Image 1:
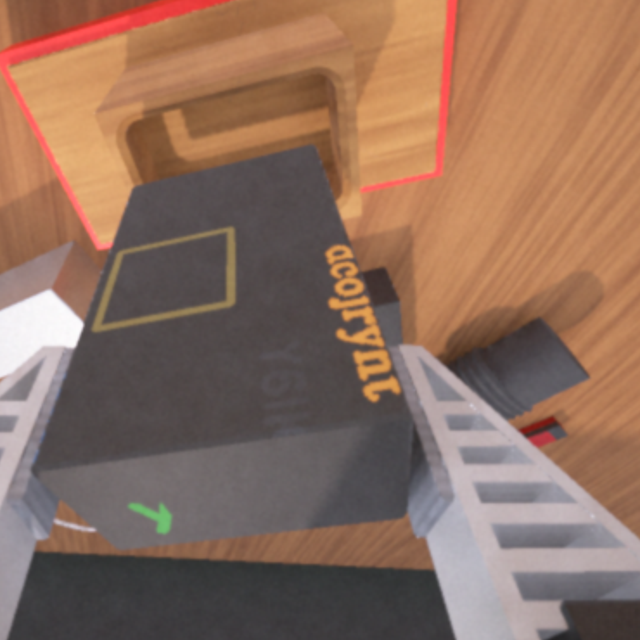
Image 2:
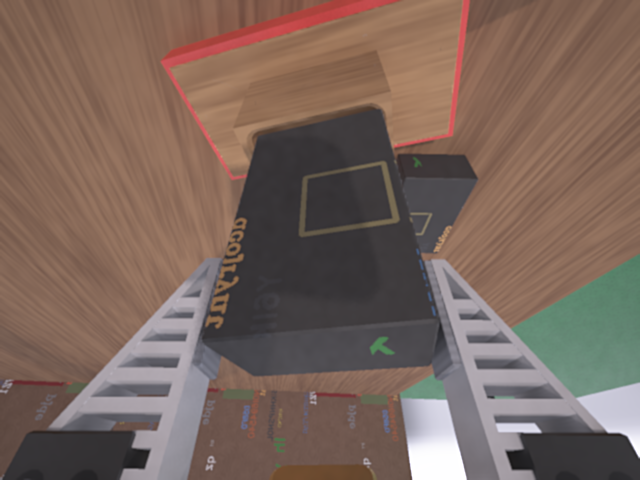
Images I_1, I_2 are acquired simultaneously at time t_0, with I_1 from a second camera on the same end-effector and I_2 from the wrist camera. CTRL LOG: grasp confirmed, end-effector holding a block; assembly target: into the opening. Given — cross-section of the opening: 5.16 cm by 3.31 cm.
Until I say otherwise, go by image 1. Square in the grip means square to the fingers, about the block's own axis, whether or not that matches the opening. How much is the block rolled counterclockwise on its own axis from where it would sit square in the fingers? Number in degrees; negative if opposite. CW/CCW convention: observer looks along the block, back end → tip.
14

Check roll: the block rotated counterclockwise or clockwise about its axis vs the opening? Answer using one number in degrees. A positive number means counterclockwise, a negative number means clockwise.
0

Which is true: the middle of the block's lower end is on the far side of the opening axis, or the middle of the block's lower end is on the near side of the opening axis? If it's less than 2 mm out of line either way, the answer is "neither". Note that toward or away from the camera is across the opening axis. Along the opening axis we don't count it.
far side

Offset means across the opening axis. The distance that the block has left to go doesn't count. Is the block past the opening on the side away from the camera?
Yes
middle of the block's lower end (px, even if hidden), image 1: [233, 214]
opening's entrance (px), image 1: [239, 168]
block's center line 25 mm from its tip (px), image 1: [233, 273]
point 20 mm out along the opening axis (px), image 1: [239, 207]
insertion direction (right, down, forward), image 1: [-0.01, -0.69, 0.73]
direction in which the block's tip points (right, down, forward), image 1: [-0.02, -0.69, 0.73]
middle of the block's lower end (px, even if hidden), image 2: [324, 153]
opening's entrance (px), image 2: [320, 158]
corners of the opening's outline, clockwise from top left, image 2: [247, 136], [380, 105], [385, 177], [276, 197]
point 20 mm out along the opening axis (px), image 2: [320, 189]
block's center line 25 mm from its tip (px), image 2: [325, 198]
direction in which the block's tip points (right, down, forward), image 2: [0.01, -0.77, 0.64]
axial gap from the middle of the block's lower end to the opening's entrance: 8.7 mm
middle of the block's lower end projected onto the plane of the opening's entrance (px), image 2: [324, 141]
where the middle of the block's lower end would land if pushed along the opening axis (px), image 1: [233, 197]

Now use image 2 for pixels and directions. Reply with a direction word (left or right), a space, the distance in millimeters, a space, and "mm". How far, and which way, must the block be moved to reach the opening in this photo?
left 1.5 mm

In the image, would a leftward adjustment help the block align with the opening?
Yes
